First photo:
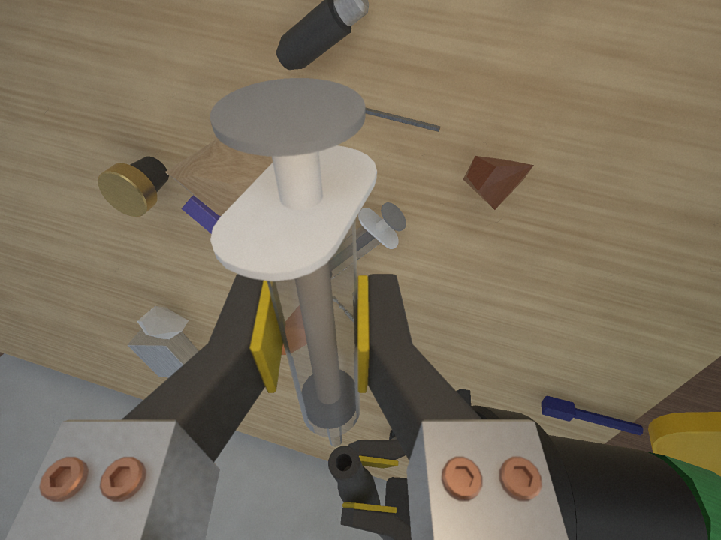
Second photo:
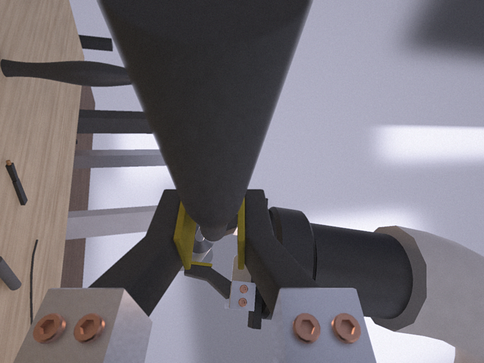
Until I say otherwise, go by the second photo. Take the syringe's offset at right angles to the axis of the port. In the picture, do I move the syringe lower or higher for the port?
Move it lower in the picture.

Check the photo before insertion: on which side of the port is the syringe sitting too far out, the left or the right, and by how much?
The left, 4.9 mm

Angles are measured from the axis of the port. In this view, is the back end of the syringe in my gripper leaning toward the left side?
Yes

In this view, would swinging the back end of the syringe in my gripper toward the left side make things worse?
Yes

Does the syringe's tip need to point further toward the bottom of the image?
Yes

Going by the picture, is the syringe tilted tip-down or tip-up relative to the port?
tip-up
